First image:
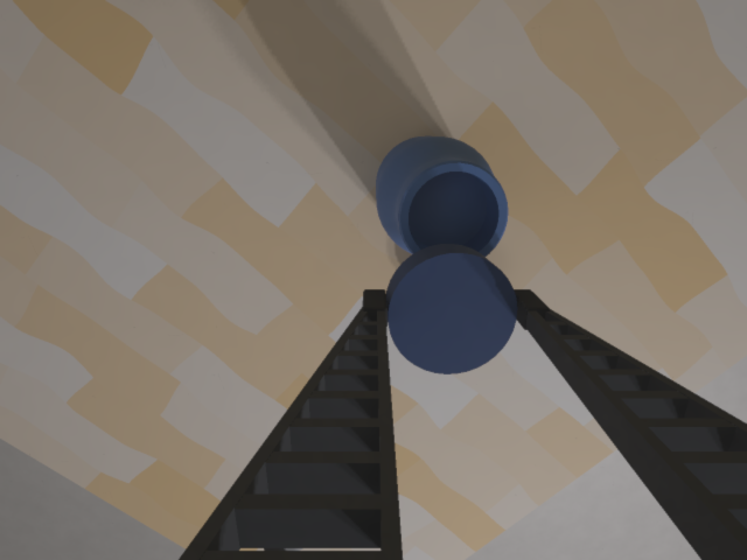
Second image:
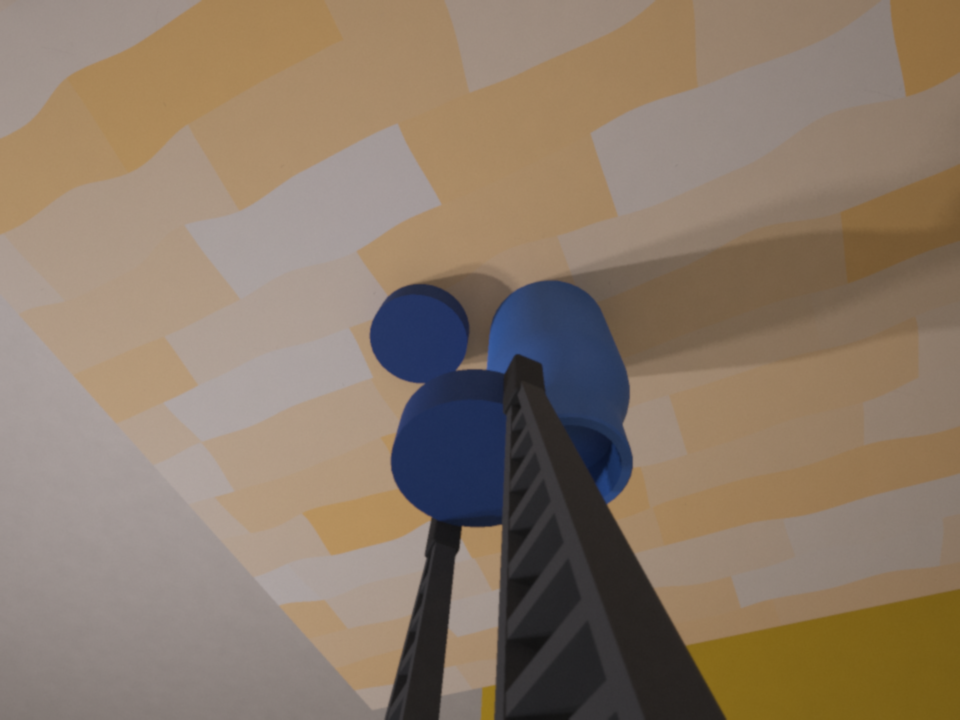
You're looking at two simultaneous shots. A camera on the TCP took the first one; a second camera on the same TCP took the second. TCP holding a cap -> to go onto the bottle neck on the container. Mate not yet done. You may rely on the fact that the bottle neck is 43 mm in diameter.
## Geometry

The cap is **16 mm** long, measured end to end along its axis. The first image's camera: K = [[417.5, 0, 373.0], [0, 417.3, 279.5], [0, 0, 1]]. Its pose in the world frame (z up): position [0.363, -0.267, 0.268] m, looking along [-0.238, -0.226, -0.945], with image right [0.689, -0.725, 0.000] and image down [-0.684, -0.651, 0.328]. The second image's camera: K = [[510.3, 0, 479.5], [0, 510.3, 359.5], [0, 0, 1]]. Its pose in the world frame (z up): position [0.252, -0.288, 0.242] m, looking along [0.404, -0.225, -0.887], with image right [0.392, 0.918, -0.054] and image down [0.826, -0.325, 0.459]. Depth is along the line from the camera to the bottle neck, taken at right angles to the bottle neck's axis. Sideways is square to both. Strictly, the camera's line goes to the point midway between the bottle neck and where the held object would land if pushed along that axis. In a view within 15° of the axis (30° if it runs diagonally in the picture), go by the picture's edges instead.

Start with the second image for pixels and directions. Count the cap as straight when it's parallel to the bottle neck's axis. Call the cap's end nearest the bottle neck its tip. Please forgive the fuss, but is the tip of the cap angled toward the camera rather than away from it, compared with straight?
Yes
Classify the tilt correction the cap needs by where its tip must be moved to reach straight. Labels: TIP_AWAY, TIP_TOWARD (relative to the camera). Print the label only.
TIP_AWAY
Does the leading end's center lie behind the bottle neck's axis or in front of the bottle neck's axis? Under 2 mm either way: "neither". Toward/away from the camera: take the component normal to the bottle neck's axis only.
In front
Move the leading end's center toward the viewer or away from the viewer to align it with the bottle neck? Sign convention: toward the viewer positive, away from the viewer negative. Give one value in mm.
-17.4
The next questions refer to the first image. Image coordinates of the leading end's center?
(444, 301)
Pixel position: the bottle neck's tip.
(453, 217)
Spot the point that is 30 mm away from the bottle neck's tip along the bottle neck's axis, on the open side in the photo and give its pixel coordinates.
(470, 235)
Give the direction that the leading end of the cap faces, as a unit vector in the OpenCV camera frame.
[-0.04, -0.29, 0.96]
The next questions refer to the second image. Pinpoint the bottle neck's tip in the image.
(567, 469)
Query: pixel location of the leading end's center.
(476, 433)
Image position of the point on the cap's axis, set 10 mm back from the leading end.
(475, 455)
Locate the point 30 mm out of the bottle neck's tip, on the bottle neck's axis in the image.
(578, 538)
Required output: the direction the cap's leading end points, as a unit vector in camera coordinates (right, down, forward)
[0.04, -0.50, 0.86]
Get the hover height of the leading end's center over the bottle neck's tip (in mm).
3.4
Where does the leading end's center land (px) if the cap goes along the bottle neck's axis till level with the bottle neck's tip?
(477, 427)
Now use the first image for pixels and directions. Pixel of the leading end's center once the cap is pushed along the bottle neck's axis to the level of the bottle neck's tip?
(442, 298)
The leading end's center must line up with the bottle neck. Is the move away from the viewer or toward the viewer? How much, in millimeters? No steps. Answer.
27.4 mm toward
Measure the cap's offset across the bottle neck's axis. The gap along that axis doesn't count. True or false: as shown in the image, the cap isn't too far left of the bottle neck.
False
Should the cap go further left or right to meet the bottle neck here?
right
